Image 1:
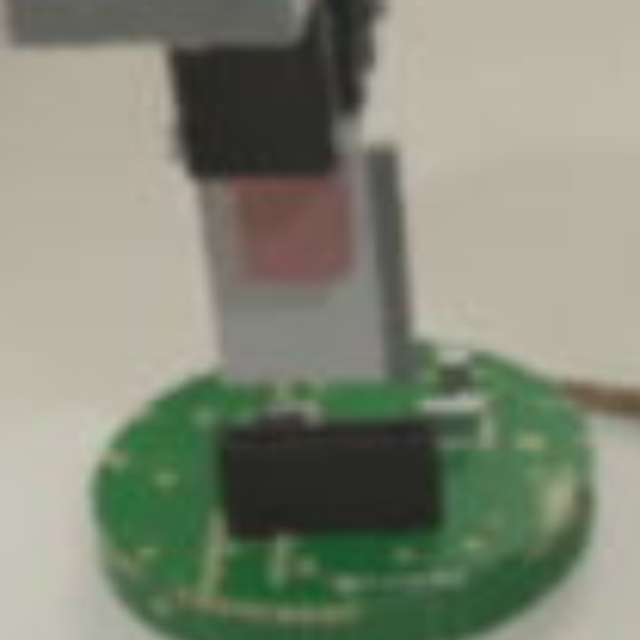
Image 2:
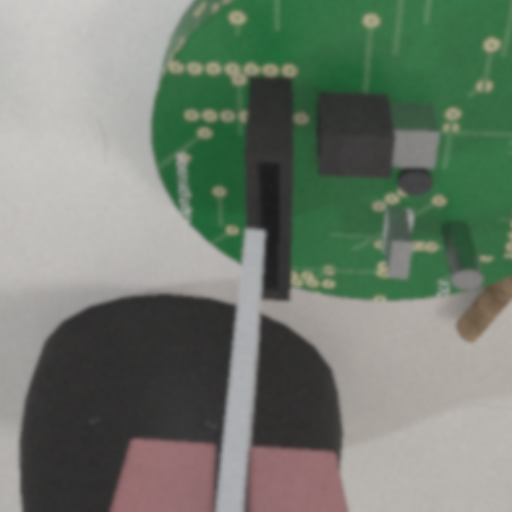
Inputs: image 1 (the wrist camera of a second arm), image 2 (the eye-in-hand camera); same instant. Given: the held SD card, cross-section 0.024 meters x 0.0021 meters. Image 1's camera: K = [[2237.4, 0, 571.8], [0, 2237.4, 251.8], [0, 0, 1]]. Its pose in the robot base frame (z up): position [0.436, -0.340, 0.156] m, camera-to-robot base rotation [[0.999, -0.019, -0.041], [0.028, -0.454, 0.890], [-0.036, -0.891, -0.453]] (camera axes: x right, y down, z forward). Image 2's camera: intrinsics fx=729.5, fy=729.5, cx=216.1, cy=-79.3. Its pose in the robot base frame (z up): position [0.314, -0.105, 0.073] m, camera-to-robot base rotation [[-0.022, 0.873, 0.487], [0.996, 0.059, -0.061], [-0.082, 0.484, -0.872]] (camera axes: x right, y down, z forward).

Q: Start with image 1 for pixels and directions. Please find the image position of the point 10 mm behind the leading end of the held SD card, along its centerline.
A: (312, 308)

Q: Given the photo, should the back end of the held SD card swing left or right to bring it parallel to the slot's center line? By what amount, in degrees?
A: 0°

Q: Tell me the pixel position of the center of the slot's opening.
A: (326, 432)

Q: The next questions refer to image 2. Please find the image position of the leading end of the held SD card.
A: (252, 296)

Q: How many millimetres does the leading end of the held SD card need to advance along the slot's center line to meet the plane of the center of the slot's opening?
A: 9 mm

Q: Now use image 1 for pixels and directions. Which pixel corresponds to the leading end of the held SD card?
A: (320, 378)

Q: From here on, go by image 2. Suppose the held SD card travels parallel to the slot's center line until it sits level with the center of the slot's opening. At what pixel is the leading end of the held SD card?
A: (254, 232)

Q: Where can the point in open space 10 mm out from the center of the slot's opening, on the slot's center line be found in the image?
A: (267, 306)

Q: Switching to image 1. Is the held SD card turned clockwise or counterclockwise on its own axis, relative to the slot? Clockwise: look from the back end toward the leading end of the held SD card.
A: clockwise

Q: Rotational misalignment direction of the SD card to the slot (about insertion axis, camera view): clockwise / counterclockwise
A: clockwise

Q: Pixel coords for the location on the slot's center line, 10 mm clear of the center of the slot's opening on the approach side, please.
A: (319, 362)

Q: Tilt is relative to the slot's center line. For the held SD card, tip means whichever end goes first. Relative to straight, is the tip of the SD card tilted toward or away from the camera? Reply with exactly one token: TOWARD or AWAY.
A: AWAY

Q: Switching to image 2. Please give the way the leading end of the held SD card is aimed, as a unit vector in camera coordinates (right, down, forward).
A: [0.12, -0.48, 0.87]

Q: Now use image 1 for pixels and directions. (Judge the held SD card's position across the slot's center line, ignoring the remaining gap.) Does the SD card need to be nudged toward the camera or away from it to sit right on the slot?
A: Away from it

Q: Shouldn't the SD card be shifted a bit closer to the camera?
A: No

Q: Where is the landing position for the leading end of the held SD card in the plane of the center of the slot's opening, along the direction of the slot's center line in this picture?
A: (326, 439)

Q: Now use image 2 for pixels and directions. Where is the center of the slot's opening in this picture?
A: (269, 232)

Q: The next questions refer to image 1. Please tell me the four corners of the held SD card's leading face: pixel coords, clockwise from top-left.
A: (223, 376), (418, 371), (417, 380), (221, 385)

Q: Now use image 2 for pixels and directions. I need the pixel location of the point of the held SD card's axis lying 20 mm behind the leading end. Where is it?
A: (234, 494)
